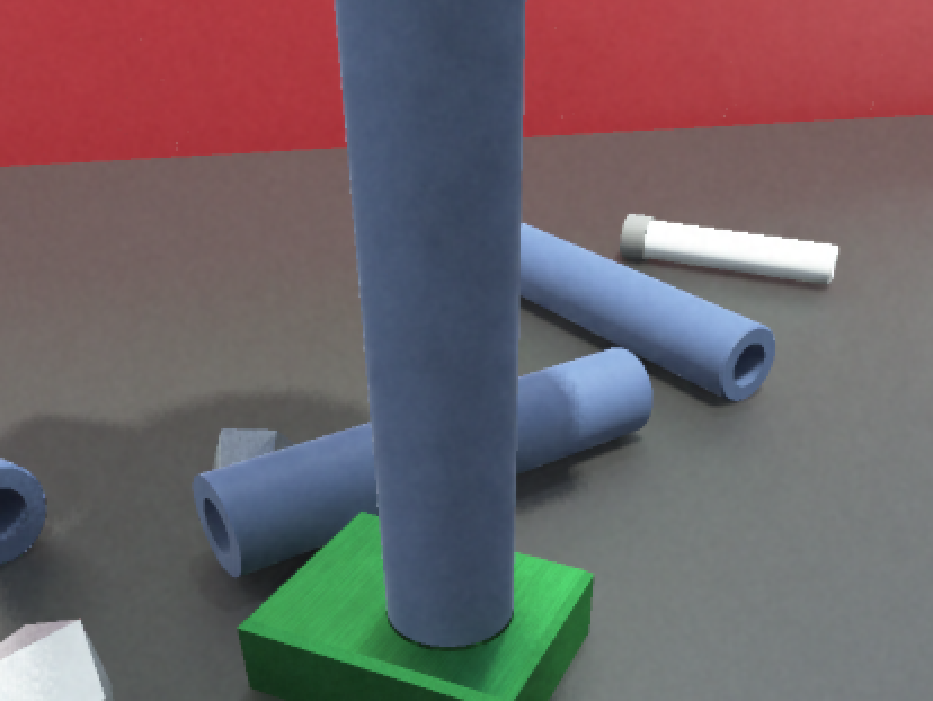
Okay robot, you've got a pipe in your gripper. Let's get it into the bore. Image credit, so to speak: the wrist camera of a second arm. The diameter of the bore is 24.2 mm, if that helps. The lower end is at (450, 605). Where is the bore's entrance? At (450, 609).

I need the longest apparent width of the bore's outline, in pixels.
127 px
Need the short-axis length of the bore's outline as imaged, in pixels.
78 px
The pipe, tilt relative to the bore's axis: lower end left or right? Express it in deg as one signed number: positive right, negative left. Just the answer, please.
0
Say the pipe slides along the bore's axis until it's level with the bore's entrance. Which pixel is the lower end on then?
(450, 609)
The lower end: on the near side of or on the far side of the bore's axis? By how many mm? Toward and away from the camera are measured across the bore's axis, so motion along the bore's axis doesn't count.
0 mm
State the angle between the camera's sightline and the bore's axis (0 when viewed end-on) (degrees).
52°
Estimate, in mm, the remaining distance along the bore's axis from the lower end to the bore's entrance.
1 mm
